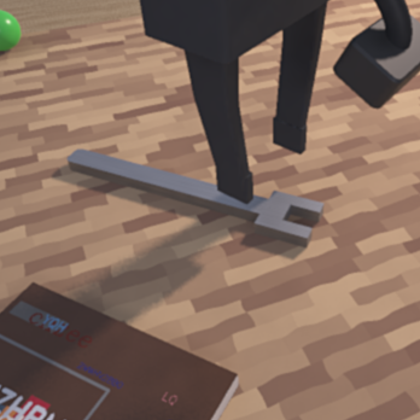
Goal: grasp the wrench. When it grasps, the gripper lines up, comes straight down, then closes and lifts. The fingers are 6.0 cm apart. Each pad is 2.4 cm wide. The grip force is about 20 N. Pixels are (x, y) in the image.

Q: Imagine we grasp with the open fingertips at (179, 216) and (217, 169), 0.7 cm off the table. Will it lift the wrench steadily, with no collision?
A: Yes
